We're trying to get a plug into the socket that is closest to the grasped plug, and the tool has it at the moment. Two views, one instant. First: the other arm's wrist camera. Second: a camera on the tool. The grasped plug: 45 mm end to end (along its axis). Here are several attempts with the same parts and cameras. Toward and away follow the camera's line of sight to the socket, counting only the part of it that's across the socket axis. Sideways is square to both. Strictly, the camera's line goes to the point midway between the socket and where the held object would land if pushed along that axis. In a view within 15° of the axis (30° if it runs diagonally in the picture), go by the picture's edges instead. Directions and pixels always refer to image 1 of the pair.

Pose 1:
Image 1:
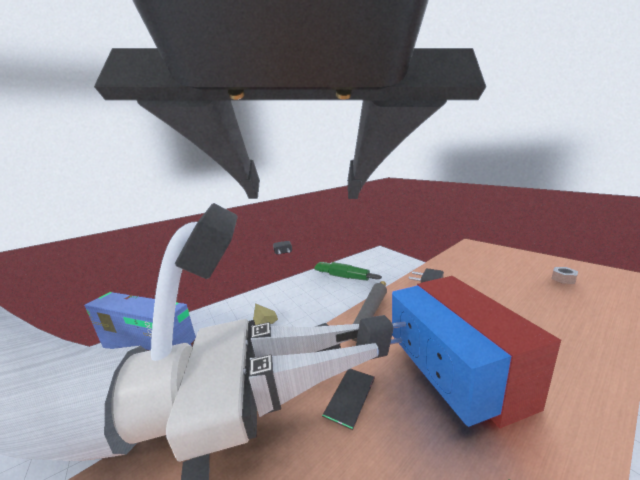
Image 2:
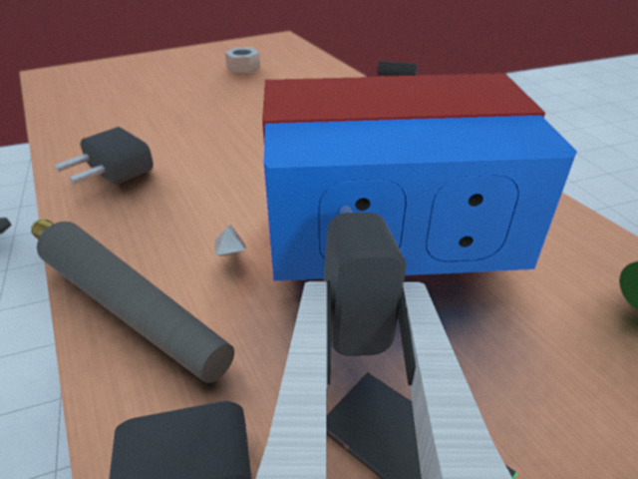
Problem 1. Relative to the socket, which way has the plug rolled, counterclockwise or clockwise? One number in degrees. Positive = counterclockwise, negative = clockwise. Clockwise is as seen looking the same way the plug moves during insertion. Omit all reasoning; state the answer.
-4.1
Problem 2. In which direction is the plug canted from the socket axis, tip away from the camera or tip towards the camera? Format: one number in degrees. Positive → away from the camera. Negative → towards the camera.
8.5
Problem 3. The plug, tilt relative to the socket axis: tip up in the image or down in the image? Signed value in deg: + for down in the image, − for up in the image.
3.6
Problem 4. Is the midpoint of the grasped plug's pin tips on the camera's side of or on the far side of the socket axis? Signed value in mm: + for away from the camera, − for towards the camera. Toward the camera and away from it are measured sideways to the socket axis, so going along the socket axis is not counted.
6.3
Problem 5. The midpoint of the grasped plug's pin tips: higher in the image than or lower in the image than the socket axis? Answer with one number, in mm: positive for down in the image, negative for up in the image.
-3.5
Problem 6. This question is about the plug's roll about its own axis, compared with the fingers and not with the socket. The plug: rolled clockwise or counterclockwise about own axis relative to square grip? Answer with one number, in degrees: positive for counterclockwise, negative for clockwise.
-3.1
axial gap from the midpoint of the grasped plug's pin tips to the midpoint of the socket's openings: 2.2 mm

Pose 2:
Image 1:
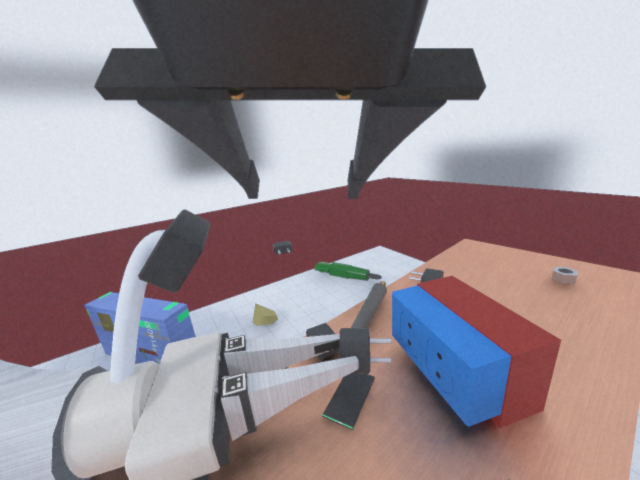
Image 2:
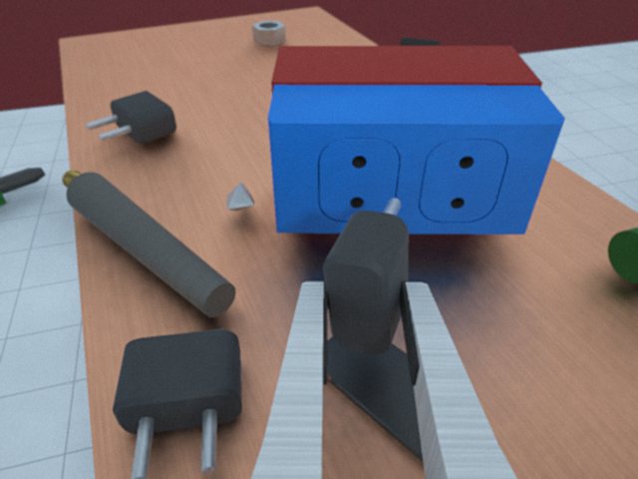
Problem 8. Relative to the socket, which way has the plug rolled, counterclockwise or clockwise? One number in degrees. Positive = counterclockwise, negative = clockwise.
6.5
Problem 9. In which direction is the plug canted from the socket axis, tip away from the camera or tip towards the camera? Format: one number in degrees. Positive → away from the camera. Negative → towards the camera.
-14.1
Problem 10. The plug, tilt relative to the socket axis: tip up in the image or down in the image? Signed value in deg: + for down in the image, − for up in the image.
15.4
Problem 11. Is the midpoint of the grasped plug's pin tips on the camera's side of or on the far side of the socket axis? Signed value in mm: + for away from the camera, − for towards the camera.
-7.9
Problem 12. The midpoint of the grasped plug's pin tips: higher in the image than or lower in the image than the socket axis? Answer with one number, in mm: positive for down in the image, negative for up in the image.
9.1
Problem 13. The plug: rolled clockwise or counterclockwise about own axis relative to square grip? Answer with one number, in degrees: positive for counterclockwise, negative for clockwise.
6.2
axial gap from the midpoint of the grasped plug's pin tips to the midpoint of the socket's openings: 25.4 mm

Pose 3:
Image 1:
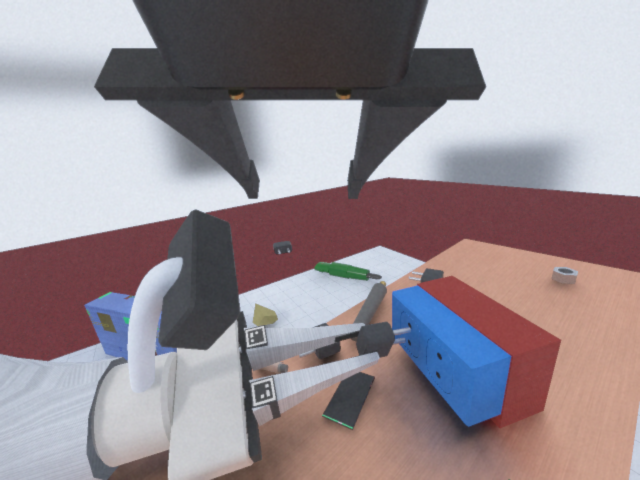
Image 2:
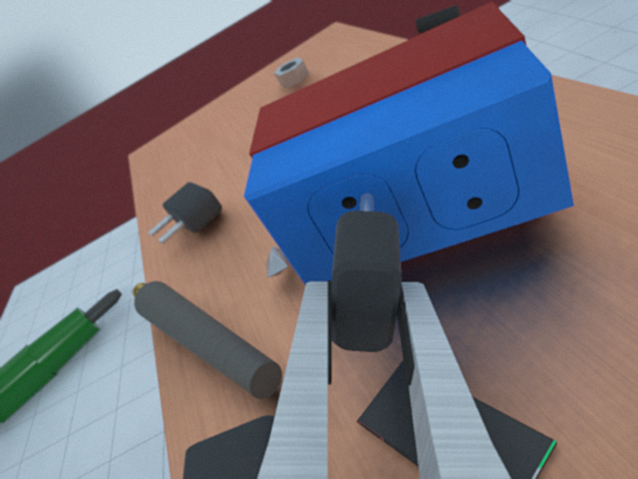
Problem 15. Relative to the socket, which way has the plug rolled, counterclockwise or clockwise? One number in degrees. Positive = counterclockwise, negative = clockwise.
-25.2
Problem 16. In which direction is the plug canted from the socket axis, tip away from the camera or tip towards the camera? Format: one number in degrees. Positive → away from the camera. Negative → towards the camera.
-1.5
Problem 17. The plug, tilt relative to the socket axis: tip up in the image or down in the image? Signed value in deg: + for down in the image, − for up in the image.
3.7
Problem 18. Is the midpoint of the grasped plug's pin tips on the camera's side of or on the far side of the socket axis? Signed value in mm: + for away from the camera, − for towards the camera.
-5.0
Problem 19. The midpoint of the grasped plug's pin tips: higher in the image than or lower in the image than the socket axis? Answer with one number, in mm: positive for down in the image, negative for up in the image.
0.0
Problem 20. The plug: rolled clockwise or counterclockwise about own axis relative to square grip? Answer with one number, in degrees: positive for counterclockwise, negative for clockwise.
0.0
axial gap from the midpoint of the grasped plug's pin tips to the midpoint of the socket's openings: 4.6 mm

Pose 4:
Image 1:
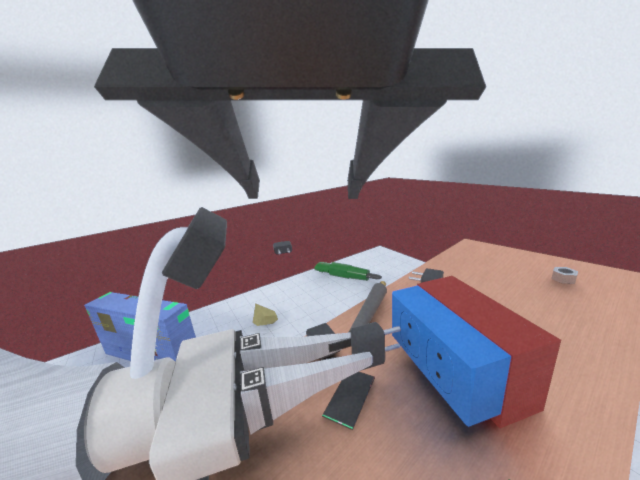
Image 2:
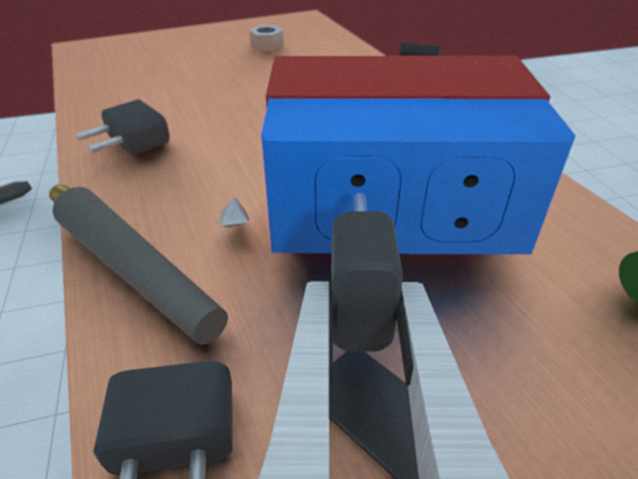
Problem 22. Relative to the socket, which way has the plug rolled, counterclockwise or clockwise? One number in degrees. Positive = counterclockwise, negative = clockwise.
0.0
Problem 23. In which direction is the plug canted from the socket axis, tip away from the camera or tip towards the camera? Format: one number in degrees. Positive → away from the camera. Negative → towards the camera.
0.0
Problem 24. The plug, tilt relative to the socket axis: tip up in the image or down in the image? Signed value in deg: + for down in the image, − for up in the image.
0.0
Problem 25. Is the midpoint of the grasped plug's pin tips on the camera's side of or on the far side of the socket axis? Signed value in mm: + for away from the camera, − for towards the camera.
0.0
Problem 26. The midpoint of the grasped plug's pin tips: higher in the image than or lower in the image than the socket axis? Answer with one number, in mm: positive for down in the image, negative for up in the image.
0.0
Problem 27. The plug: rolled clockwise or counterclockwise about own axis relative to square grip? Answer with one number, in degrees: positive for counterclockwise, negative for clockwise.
0.0
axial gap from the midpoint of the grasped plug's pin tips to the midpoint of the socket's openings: 10.4 mm

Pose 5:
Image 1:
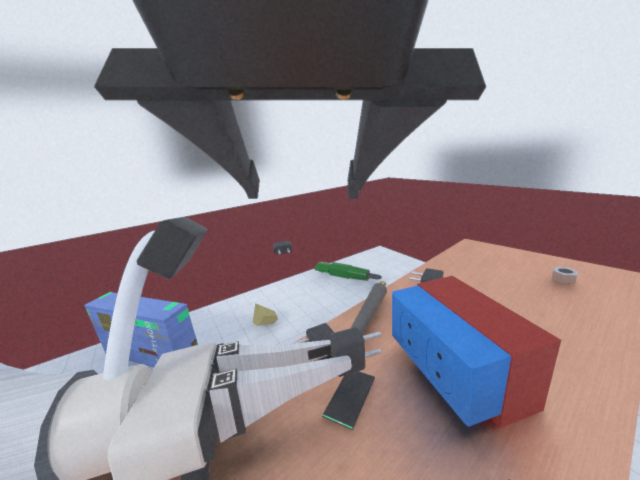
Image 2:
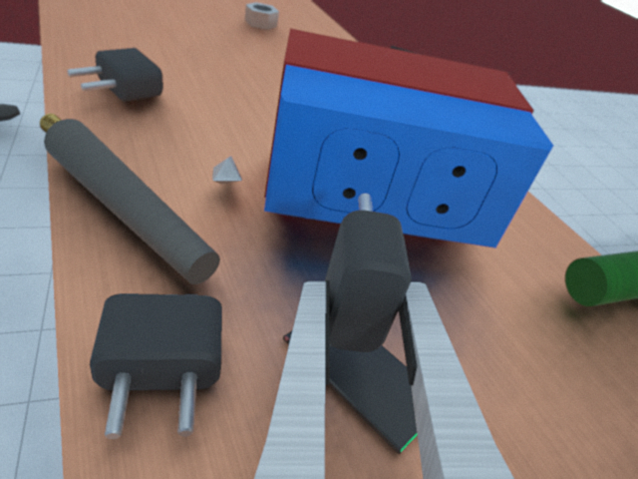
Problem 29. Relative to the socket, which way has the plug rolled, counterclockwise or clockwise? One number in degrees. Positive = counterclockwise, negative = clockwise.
0.0
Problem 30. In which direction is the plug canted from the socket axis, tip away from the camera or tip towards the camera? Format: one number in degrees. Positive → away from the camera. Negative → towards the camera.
0.0
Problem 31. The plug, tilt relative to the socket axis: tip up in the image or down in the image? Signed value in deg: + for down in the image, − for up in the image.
0.0
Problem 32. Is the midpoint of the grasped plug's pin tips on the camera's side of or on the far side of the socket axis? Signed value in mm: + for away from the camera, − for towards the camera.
-0.1
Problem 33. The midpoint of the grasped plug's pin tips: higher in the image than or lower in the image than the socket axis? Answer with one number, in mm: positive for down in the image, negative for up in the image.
0.0
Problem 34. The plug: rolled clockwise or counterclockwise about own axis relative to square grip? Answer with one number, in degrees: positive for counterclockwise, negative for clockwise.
-11.0
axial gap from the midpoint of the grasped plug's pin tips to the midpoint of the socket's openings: 29.7 mm

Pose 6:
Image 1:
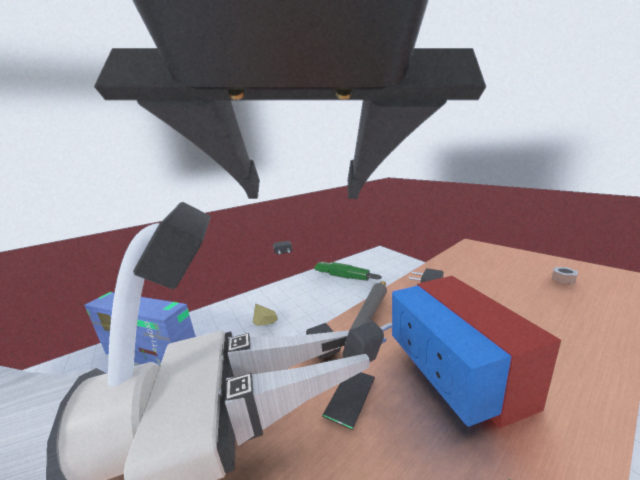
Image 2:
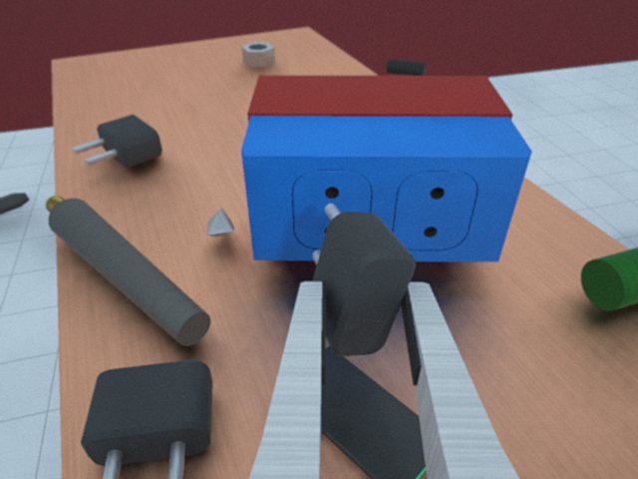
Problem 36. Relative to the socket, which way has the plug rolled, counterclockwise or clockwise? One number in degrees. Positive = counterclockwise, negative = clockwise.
-15.3
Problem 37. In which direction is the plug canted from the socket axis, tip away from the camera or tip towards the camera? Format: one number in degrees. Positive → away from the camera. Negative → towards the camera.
18.4
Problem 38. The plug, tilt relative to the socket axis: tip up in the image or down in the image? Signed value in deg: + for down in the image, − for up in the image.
-8.9
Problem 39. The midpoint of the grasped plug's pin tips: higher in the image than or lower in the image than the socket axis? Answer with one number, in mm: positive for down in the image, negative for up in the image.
-6.7
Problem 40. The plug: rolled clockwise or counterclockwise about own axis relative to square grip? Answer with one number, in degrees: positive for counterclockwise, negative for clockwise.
-14.2
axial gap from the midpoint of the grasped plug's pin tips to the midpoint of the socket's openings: 20.4 mm
